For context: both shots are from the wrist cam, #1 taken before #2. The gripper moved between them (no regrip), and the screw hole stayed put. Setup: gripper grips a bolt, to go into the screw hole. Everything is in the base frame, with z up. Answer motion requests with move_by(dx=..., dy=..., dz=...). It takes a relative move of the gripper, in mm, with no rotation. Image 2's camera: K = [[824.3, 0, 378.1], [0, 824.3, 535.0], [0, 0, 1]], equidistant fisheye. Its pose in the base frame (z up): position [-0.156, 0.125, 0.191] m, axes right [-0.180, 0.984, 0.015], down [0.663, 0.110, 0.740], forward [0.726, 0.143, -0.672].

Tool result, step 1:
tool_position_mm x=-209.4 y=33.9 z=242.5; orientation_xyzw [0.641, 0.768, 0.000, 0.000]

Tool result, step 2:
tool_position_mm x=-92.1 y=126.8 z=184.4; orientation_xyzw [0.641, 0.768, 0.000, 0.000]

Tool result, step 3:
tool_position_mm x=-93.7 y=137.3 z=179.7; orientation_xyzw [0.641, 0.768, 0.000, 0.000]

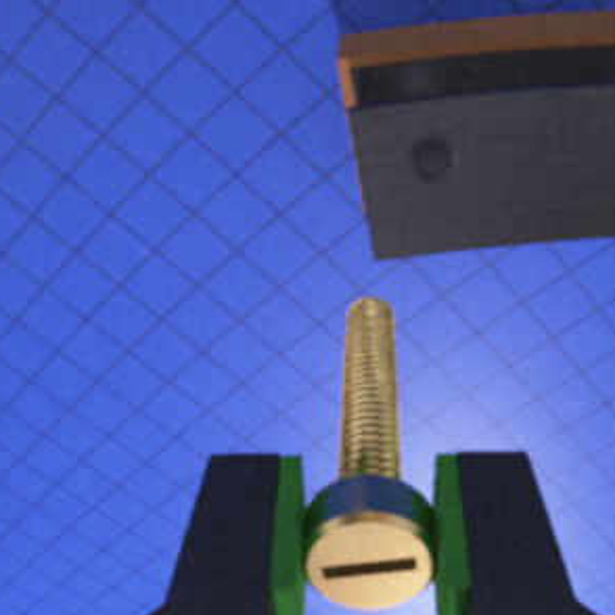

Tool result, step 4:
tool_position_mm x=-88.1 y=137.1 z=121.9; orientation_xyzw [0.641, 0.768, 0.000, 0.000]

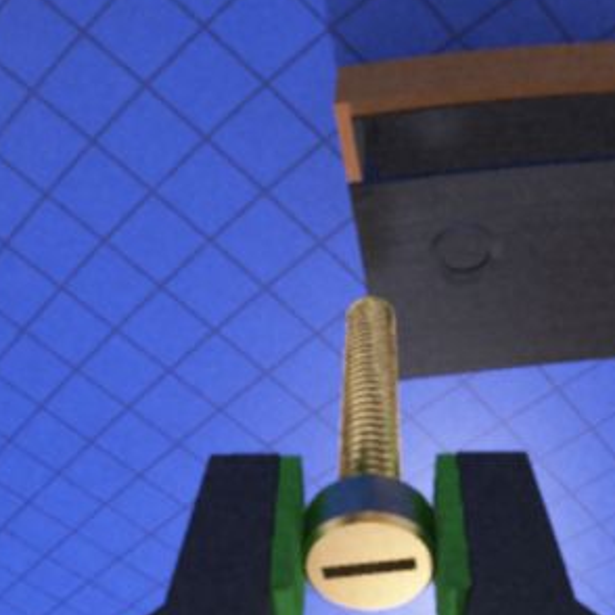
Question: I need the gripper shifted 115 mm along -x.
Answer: move_by(dx=-115.0, dy=0.0, dz=0.0)

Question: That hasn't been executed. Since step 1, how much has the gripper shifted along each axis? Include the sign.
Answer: x=121.3 y=103.2 z=-120.6
